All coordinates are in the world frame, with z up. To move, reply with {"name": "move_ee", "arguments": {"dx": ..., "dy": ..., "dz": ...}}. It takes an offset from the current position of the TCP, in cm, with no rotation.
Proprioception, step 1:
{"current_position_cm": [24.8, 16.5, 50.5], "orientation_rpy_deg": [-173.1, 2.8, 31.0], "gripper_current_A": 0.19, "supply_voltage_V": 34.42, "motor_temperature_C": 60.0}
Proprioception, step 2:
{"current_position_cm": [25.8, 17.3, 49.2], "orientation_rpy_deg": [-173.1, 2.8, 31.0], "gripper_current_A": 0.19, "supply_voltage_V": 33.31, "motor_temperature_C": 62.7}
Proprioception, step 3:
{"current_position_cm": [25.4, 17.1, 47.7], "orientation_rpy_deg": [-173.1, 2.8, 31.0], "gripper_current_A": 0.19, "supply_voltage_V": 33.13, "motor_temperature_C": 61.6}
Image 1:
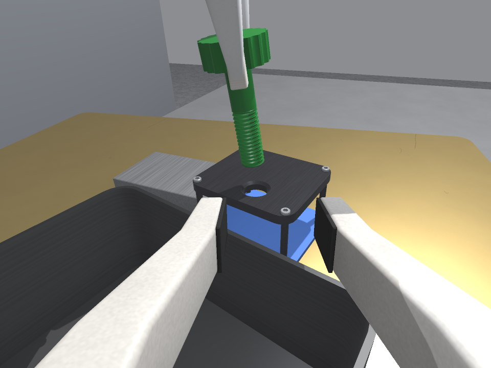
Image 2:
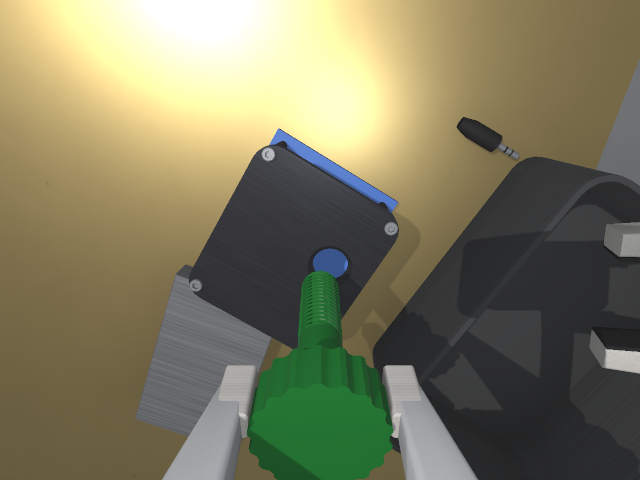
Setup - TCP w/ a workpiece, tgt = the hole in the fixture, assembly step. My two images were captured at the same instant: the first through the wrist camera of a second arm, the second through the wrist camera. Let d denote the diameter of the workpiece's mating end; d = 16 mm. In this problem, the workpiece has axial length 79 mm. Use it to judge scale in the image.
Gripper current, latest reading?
0.19 A

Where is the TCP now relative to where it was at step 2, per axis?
[-0.4, -0.2, -1.5]
